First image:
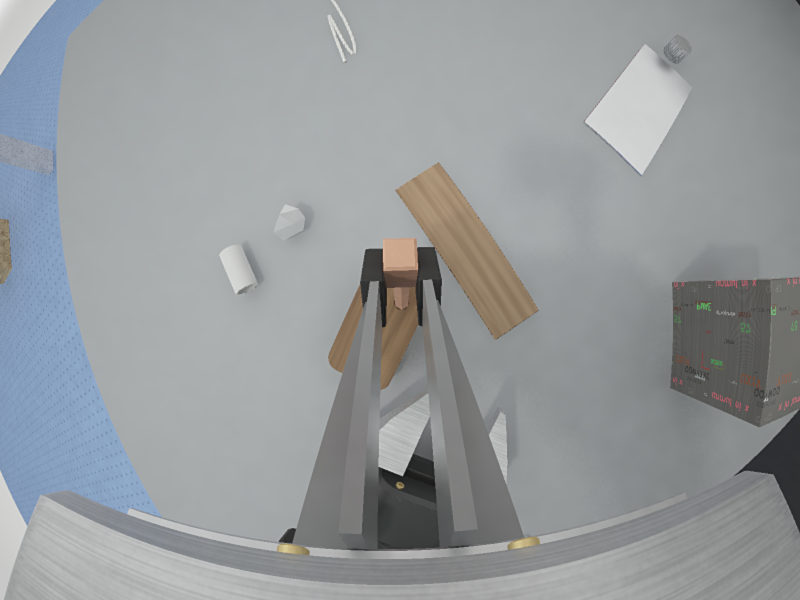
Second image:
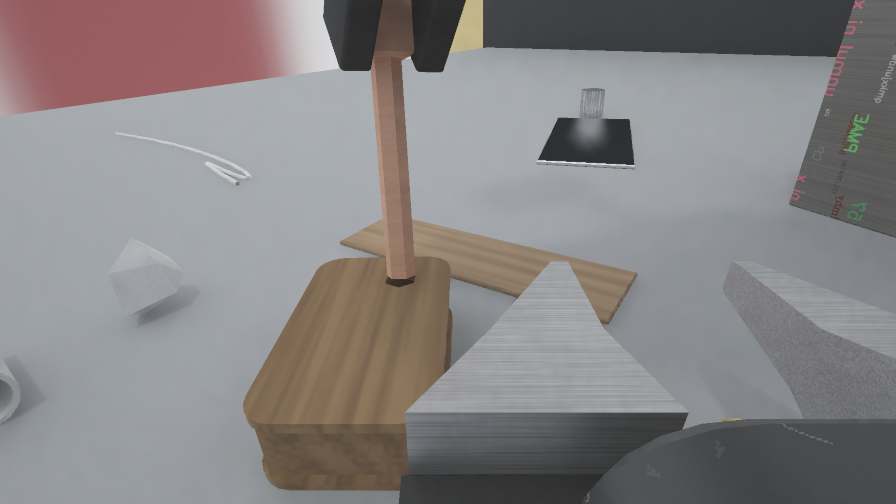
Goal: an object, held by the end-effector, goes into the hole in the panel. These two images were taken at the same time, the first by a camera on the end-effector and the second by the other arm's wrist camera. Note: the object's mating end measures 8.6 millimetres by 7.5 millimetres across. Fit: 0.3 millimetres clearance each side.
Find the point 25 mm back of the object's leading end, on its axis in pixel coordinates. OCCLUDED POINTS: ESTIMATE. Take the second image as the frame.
(395, 191)
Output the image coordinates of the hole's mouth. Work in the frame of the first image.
(401, 302)
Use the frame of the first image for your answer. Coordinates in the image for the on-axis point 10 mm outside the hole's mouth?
(399, 302)
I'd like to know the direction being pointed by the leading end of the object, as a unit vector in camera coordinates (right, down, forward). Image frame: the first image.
[0.01, 0.20, 0.98]
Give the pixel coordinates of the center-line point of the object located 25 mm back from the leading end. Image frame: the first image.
(401, 293)
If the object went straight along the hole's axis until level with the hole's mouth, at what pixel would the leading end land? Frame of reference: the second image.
(401, 278)
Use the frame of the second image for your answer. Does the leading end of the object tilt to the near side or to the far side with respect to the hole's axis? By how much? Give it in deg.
14° to the near side
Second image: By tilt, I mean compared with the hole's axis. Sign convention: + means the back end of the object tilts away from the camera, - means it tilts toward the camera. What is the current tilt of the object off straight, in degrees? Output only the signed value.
+14
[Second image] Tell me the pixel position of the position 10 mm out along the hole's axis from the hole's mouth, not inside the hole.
(397, 249)
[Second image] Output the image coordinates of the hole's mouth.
(400, 278)
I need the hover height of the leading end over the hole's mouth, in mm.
1
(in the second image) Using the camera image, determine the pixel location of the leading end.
(401, 275)
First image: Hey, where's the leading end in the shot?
(401, 302)
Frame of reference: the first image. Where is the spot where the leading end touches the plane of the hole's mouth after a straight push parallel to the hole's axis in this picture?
(401, 302)
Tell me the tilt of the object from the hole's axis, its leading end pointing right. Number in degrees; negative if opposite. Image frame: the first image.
-5
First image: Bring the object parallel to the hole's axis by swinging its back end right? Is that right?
no
